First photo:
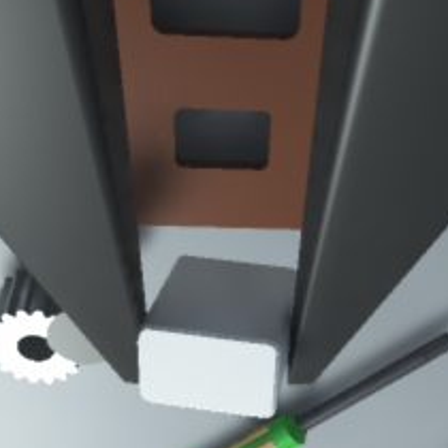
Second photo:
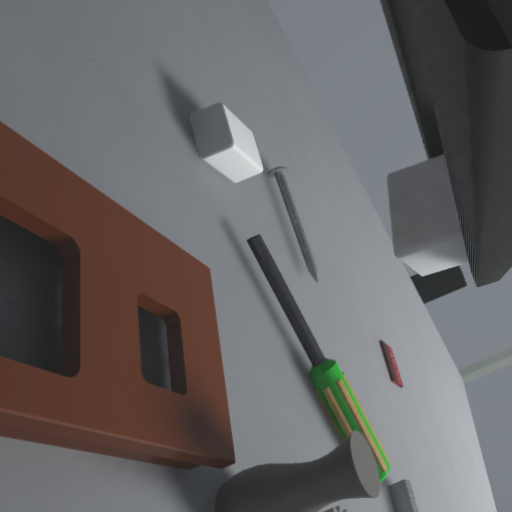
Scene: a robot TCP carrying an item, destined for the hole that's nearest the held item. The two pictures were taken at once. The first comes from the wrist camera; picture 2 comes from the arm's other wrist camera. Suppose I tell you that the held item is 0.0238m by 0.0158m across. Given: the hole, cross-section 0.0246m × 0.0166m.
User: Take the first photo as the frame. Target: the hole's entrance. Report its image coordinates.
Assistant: (222, 140)
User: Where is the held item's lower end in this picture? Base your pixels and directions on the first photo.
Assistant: (236, 296)
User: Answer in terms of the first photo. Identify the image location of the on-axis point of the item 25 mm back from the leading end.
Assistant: (209, 367)
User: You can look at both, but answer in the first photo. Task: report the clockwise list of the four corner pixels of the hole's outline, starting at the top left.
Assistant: (173, 107), (272, 111), (268, 170), (175, 167)
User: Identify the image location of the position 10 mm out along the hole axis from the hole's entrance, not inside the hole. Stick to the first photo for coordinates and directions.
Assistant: (222, 160)
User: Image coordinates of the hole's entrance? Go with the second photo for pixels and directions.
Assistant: (162, 344)
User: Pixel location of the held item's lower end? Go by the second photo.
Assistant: (403, 225)
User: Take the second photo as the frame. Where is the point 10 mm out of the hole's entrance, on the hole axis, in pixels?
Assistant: (199, 328)
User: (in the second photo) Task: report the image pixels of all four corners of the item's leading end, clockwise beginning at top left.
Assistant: (386, 174), (412, 200), (421, 276), (394, 255)
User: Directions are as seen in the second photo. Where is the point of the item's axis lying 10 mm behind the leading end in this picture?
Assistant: (440, 213)
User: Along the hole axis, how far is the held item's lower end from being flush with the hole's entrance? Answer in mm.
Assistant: 67.5 mm
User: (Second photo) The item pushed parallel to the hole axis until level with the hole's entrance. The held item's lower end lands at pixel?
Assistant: (151, 331)
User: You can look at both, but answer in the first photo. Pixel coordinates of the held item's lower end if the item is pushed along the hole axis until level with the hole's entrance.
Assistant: (232, 126)
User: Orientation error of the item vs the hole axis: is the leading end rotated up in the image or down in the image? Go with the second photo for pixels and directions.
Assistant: Up
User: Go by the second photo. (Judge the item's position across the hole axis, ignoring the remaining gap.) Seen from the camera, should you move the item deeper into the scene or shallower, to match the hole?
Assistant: Deeper
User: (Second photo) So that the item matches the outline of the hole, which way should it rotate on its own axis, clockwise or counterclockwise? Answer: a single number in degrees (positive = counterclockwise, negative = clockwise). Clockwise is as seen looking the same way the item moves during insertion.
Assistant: -1
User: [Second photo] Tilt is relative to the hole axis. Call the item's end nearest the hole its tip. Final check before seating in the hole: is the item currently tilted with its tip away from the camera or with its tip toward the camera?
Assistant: It is tilted with its tip 15° away from the camera.
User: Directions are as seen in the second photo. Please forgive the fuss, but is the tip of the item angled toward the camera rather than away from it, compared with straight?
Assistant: No
